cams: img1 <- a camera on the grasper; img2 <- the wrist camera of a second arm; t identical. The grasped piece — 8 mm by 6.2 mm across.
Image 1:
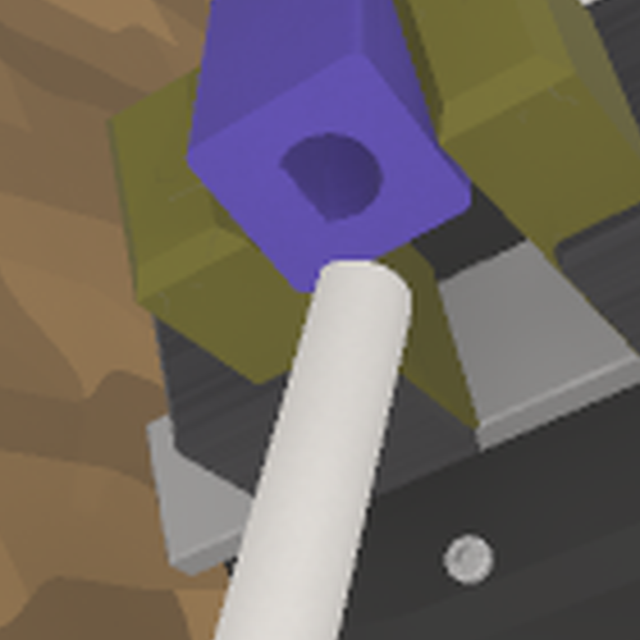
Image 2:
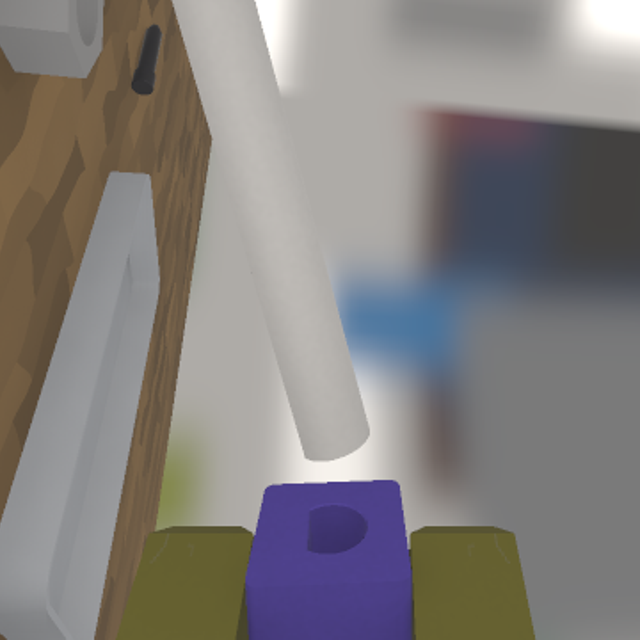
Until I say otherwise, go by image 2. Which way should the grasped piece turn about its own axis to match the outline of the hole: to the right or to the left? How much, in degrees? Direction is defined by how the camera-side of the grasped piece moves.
19.2 degrees right

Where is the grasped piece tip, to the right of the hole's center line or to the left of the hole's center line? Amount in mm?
0.8 mm right

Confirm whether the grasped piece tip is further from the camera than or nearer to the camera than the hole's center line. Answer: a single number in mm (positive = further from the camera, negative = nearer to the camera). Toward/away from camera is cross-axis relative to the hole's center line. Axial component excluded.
-3.3

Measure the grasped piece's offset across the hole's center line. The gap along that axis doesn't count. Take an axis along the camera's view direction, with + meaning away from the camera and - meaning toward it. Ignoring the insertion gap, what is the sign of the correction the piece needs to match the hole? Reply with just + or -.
+

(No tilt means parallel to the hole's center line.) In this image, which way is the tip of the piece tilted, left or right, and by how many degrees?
Right, 12.8 degrees

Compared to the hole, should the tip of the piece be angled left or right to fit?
Left.
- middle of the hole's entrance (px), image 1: (329, 179)
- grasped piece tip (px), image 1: (360, 297)
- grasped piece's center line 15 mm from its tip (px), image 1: (322, 445)
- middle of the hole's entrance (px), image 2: (330, 526)
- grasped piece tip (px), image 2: (334, 439)
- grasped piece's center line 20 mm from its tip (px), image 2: (287, 268)
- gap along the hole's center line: 13.2 mm
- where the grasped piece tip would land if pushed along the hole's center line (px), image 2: (338, 545)
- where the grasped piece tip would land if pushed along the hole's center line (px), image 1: (360, 201)

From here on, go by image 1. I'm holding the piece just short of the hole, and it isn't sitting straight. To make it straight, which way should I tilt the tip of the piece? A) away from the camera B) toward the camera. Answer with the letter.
A
